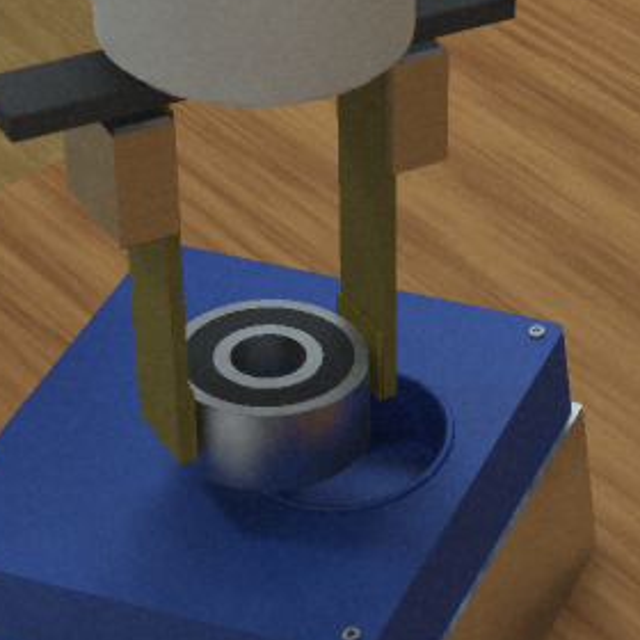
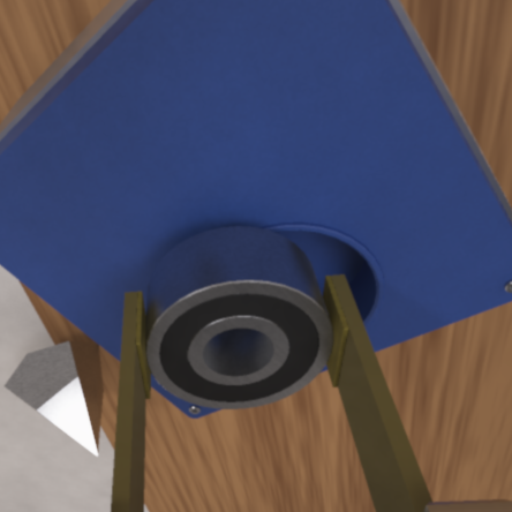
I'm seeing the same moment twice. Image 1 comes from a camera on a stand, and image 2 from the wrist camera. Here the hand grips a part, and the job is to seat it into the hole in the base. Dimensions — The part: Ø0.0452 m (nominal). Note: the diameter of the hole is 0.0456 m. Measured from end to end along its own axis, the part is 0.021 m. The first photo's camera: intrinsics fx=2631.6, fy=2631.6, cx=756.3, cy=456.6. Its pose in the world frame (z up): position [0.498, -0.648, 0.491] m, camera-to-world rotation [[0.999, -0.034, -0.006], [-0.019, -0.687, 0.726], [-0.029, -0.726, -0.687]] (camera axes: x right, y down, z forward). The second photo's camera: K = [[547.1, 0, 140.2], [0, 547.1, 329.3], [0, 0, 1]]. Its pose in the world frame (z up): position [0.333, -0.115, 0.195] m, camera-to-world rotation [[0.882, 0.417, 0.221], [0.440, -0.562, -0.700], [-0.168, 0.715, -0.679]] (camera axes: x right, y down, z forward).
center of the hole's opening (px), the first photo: (347, 434)
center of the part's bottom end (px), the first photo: (271, 429)
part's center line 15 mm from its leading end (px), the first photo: (269, 377)
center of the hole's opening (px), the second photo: (288, 299)
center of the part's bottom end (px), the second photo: (230, 296)
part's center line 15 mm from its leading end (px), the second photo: (235, 336)
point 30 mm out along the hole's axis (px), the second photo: (290, 383)
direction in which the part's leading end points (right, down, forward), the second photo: [0.02, -0.70, 0.71]
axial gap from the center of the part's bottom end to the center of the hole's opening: 6 mm
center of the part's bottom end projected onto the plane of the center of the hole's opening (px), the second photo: (231, 282)
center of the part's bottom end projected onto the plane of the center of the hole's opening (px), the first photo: (274, 448)

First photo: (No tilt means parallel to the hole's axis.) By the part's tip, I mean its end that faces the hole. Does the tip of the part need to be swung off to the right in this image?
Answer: Yes.

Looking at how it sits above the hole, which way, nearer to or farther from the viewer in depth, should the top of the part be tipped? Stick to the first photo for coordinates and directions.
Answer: Toward the viewer

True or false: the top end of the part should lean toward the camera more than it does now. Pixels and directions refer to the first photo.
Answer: True

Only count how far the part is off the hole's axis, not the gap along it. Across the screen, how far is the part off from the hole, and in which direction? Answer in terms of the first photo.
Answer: 17 mm to the left

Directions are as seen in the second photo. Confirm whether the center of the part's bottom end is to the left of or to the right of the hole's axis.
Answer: left

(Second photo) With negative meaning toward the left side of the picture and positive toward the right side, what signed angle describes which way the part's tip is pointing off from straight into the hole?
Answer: -9°

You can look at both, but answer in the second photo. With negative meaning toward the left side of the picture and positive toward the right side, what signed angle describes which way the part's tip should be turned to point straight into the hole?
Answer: +9°
